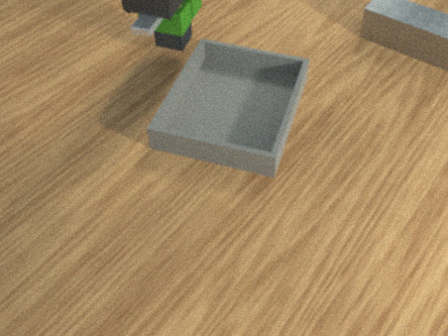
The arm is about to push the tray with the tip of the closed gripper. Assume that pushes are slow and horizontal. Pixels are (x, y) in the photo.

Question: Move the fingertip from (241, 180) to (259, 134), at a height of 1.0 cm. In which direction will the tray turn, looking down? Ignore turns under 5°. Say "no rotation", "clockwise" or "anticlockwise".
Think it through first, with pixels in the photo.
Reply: In the photo, it goes mostly up.
The center of mass is at (234, 104).
The push's line passes right of the center of mass.
Pushing up, right of the center of mass, turns it counterclockwise.
Answer: anticlockwise
